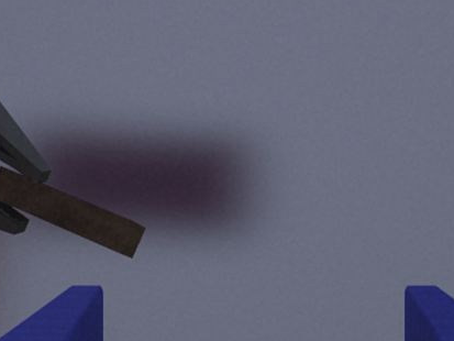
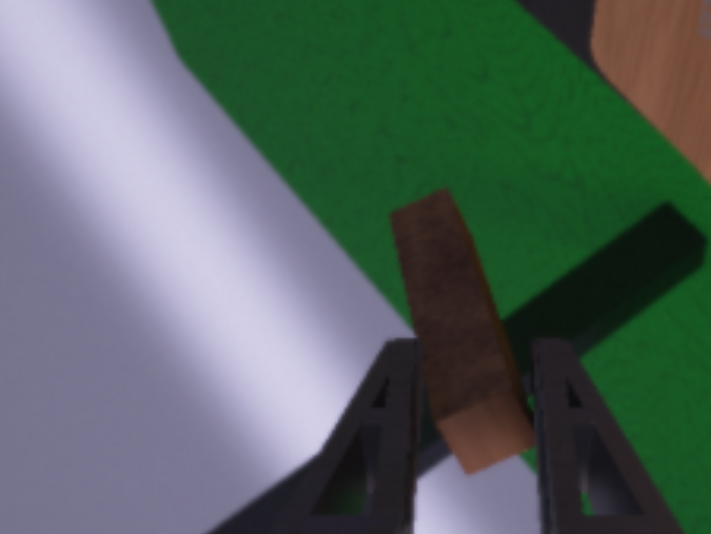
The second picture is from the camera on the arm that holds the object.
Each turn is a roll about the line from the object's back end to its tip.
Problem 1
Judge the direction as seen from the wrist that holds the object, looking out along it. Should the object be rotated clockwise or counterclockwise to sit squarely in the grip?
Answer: Clockwise
